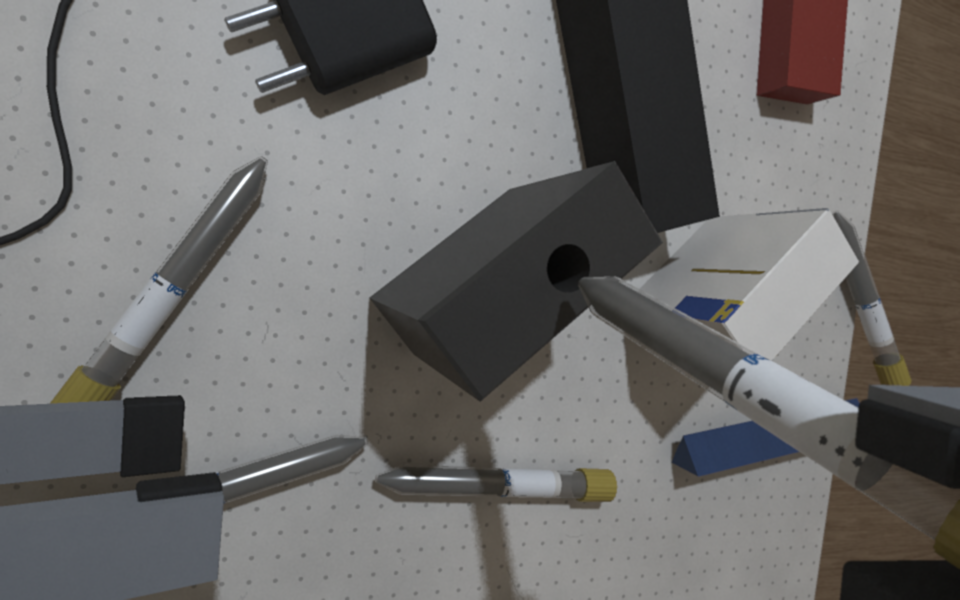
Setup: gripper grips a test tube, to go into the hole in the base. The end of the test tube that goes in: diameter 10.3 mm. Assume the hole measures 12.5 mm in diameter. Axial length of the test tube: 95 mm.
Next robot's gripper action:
Swing the test tube's back end 18° toward the top of the picture and 11° to the near side, pivoting on its tip. Shift the test tube 3.3 mm toward the top of the picture. Then guide it straight in.
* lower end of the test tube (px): (582, 282)
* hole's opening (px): (568, 268)
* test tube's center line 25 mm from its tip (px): (655, 326)
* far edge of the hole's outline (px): (589, 270)
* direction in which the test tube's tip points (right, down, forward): [-0.46, -0.39, 0.80]
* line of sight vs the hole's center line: 29°
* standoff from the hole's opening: 8.8 mm
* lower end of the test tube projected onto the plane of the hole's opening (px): (565, 280)
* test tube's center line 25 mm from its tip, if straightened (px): (645, 288)
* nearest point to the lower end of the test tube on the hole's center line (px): (586, 269)
